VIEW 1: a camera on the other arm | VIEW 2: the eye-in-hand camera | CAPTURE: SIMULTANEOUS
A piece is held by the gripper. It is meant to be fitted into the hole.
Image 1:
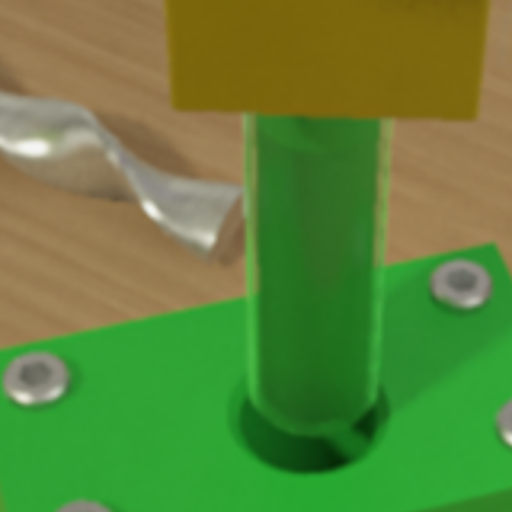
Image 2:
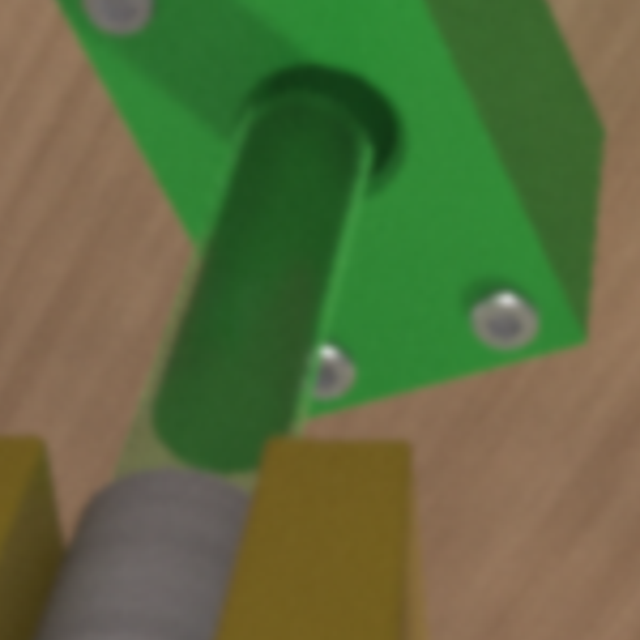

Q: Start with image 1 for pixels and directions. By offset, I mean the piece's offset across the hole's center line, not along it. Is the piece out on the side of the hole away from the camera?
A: Yes
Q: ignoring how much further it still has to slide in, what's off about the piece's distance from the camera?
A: it's too far
